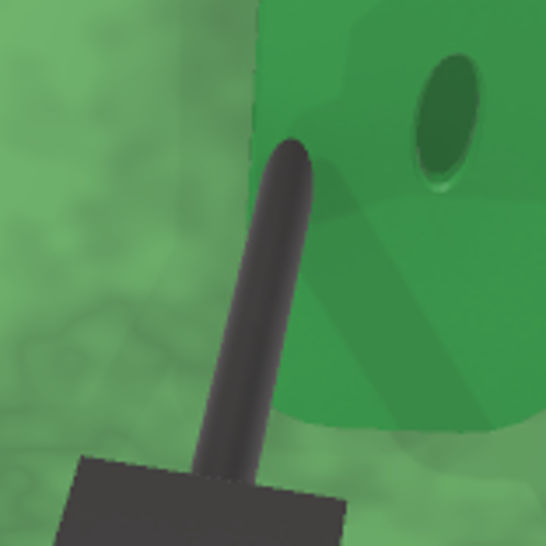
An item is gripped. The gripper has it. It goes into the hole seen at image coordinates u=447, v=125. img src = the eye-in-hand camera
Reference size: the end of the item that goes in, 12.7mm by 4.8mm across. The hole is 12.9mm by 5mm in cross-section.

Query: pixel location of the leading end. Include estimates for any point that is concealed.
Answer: [285, 197]
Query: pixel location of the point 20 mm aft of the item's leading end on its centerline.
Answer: [252, 346]
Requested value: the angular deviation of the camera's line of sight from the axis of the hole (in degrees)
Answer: 35
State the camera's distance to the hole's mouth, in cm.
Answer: 15.0 cm
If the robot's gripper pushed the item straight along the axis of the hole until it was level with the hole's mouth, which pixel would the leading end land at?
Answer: [286, 175]
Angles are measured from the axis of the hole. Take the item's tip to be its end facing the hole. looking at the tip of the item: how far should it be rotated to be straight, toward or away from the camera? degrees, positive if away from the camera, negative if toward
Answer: -2°
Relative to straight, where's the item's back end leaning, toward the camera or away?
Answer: It's leaning toward the camera.
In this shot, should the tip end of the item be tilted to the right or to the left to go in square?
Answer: It should be tilted to the left.
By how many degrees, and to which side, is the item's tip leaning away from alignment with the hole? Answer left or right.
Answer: 7 degrees, right
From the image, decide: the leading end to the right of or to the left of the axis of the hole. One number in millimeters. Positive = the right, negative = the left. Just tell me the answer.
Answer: -14
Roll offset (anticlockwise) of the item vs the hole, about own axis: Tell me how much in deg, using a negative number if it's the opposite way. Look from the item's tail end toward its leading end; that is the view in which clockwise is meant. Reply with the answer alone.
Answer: -3
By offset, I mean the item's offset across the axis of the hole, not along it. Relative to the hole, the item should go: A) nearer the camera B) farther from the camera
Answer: A
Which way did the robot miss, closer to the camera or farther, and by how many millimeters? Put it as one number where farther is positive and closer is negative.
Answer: +4 mm
